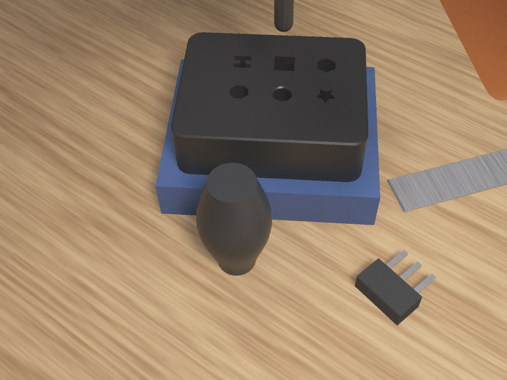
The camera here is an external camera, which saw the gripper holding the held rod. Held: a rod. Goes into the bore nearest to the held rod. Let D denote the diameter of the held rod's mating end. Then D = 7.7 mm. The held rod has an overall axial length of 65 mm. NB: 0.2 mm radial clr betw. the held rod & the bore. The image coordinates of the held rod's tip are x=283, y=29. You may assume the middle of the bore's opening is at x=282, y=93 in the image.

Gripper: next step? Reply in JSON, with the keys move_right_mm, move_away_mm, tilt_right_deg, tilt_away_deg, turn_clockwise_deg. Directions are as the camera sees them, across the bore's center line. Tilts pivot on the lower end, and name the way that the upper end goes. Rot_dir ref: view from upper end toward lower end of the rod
{"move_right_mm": 0.1, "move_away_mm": 0.1, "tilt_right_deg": 0, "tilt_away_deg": 0, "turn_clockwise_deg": 0}
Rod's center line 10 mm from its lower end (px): x=283, y=9
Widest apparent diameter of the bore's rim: 18 px
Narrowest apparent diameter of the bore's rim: 13 px
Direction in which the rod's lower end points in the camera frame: [0.02, 0.60, 0.80]
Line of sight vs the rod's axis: 50°
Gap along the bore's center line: 36.4 mm
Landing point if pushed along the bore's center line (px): x=281, y=93
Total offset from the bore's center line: 0.2 mm
